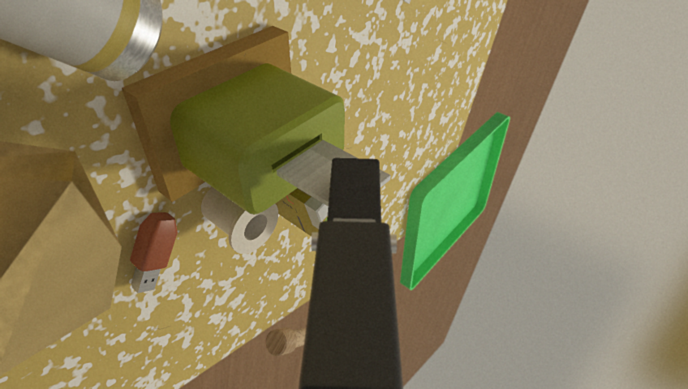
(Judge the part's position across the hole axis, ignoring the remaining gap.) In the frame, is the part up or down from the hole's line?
It's down from the line in the frame.
